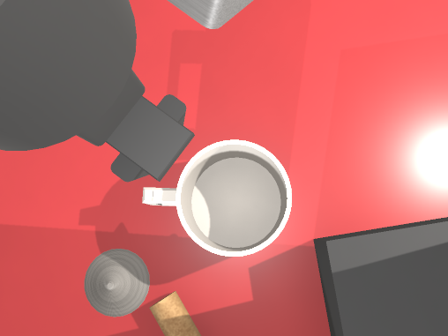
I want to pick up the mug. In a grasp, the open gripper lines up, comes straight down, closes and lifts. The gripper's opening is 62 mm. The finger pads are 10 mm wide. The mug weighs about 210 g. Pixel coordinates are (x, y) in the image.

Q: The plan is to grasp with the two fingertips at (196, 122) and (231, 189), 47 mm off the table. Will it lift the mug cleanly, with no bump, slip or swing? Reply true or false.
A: true
